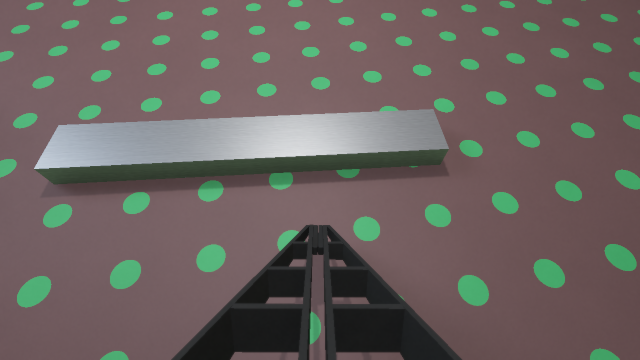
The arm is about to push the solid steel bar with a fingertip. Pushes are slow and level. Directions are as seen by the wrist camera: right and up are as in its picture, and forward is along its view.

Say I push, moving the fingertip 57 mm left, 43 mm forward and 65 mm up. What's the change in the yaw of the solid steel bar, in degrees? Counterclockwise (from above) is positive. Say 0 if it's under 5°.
0

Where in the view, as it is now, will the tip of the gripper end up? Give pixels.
(236, 124)

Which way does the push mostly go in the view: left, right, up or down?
up

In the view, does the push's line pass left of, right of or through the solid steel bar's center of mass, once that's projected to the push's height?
Through it

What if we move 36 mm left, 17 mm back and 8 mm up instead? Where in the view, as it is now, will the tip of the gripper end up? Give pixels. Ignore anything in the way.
(244, 217)

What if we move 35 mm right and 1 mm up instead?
(381, 227)
